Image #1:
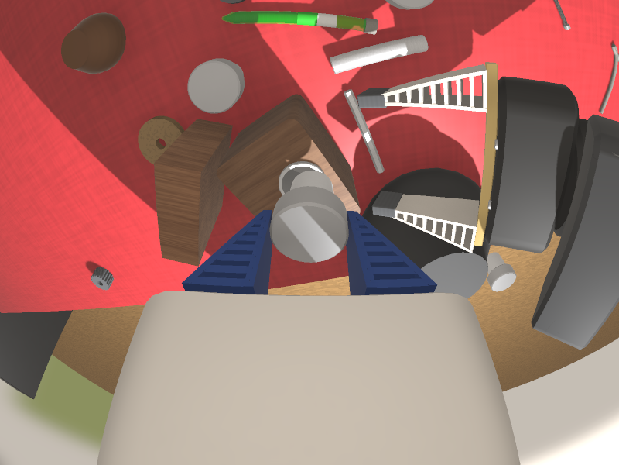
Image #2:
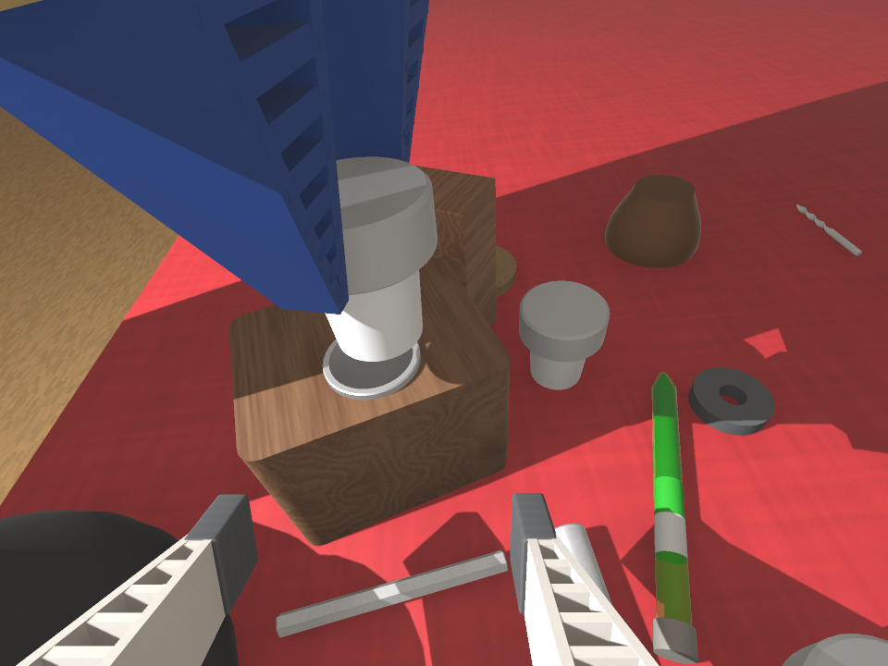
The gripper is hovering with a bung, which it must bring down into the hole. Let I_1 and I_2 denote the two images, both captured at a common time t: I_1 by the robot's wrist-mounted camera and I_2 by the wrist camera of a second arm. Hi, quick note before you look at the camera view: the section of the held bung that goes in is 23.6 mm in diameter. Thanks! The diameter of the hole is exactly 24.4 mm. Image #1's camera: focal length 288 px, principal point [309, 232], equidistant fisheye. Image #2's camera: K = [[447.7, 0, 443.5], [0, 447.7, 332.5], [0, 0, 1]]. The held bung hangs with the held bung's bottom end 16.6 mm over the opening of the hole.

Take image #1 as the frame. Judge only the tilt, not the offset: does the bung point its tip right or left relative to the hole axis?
right

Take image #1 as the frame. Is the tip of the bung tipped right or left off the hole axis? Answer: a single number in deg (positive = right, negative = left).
2

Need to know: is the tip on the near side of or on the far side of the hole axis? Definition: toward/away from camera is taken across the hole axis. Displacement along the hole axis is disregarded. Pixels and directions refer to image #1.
near side

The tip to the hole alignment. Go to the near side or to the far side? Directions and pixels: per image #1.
far side

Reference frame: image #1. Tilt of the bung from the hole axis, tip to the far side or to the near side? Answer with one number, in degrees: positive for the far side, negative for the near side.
0

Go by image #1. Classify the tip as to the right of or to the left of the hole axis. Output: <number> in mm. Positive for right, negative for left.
5.3

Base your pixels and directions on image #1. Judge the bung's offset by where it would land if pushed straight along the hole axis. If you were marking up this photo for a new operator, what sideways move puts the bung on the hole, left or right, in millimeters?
Left, 5.3 mm
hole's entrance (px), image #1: [302, 184]
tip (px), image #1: [312, 188]
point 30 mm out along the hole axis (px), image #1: [300, 216]
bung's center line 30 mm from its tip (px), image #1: [309, 225]
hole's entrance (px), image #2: [371, 355]
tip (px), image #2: [380, 330]
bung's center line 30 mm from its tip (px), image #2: [354, 222]
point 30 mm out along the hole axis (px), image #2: [346, 272]
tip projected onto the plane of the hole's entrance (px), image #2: [391, 372]
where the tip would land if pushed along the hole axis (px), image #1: [312, 173]
